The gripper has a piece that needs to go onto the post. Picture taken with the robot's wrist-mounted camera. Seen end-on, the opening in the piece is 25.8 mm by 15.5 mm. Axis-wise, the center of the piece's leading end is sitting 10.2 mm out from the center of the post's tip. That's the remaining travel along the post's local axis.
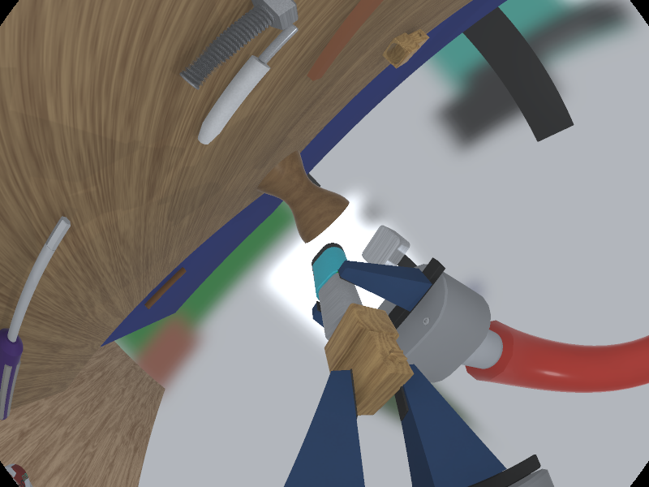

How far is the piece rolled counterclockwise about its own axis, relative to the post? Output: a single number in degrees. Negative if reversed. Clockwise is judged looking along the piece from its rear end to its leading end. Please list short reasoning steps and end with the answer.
Across its leading end, its midline runs from [336, 327] to [371, 333]
Matched to the post, that would run from [339, 323] to [368, 337]
So it's rolled about 16° counterclockwise
Answer: 16
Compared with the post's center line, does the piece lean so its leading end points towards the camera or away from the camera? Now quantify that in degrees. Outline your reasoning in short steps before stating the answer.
If it were straight, the piece would be seen about 47° from end-on
It's seen about 46° from end-on
Its rear end leans 47 - 46 = 1° towards the camera, so its leading end points away from the camera
Answer: away, 1 degree
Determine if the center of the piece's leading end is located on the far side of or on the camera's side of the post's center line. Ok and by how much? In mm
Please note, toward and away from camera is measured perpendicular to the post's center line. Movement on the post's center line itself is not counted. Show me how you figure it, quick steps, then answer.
Leading end at [354, 330], post at [346, 327]
Gap along the axis ≈ 10.2 mm
Pushed straight on, it lands at [350, 316]
Its miss has a component of 9.1 px towards the camera
Scale that way ≈ 1.4 px/mm
Offset = 9.1 / 1.4 = 6.5 mm
Answer: camera's side, 6.5 mm
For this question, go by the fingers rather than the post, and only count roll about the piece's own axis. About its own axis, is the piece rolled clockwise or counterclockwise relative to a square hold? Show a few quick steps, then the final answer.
Across its leading end, its midline runs from [336, 327] to [371, 333]
Square in the fingers, that would run from [334, 333] to [373, 327]
So it's rolled about 24° clockwise
Answer: clockwise
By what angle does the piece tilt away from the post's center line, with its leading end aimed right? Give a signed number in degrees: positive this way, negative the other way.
-3
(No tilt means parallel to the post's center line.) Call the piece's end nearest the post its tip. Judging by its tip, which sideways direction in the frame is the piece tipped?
Left
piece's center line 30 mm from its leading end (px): [374, 382]
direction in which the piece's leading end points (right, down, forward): [-0.16, -0.39, 0.91]
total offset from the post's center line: 7.3 mm
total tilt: 3 degrees
